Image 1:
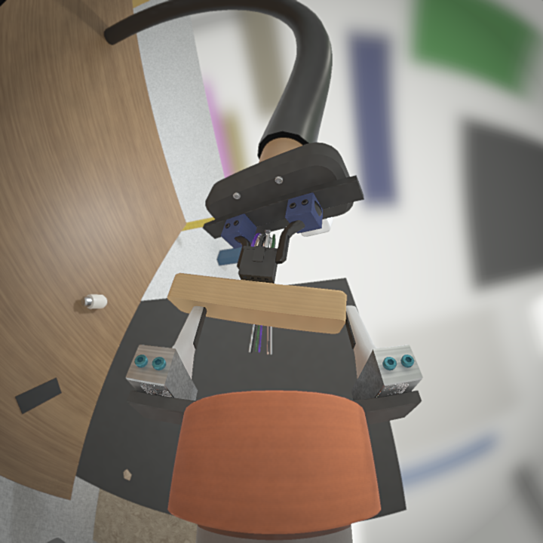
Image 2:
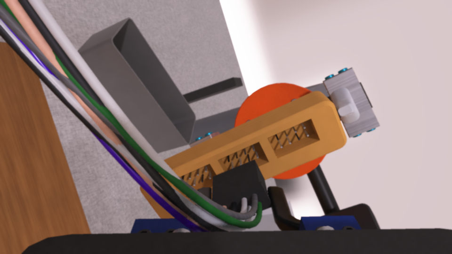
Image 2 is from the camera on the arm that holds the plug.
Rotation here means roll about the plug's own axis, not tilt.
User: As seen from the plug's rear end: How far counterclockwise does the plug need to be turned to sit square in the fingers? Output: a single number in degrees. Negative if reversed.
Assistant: -25
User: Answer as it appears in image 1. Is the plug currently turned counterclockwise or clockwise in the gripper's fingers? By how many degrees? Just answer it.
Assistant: 25 deg clockwise
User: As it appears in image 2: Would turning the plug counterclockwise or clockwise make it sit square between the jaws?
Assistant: clockwise
